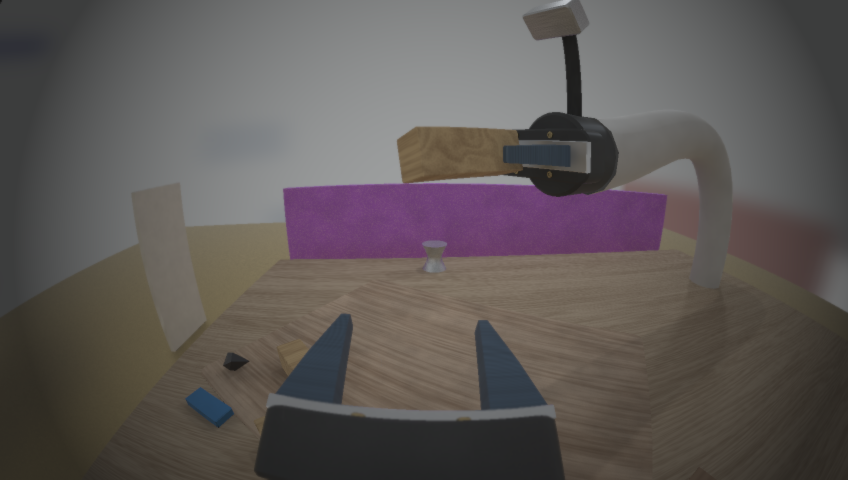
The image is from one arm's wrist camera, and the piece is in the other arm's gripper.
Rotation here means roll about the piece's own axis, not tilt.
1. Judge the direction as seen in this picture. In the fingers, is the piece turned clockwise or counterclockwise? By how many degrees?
13° counterclockwise
